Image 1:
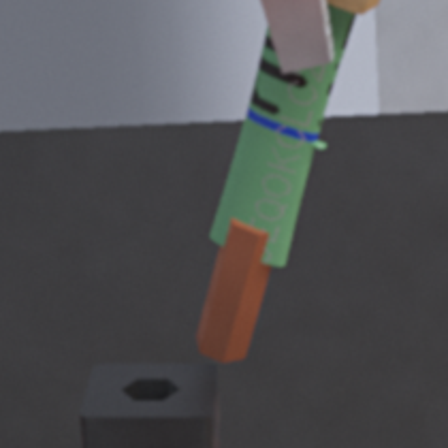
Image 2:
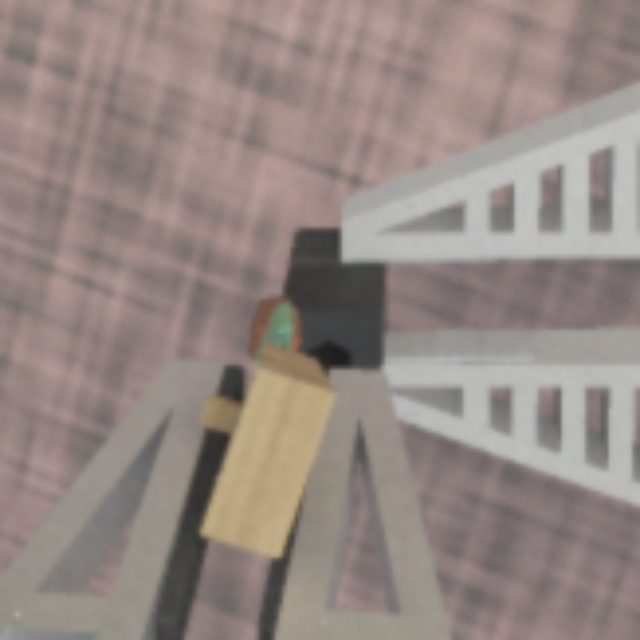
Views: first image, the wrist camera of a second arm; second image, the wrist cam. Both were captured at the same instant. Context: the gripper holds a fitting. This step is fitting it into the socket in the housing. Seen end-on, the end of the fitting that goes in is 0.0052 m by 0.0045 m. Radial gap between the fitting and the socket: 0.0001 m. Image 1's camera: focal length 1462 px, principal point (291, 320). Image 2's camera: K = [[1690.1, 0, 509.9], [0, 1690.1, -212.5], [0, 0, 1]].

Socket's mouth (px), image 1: (150, 389)
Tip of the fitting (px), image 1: (220, 349)
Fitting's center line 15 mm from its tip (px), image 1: (258, 210)
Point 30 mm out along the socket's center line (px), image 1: (137, 70)
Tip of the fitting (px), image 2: (274, 317)
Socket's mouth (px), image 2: (329, 364)
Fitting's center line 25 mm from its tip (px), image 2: (272, 374)
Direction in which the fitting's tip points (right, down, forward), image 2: [-0.13, 0.10, 0.99]
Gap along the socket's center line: 2 mm
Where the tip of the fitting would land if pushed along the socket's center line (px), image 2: (276, 311)
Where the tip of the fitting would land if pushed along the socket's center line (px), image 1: (220, 363)

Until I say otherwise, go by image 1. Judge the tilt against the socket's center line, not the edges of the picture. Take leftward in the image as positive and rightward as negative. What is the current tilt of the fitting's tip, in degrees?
14°

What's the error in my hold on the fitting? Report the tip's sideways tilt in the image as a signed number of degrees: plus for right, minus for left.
-14°

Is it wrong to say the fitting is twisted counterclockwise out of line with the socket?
Yes

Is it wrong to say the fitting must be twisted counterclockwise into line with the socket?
No

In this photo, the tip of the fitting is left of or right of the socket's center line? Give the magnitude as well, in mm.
7 mm right

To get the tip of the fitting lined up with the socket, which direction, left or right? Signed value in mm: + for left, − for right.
7

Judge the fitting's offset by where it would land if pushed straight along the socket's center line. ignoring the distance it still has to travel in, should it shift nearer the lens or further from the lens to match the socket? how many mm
nearer the lens, 5 mm

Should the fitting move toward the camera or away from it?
toward

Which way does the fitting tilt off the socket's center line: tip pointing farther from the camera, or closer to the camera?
Farther

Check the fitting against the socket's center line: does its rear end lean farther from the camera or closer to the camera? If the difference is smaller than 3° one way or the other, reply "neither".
Closer

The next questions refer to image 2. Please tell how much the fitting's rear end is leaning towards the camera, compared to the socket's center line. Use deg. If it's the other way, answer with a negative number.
15
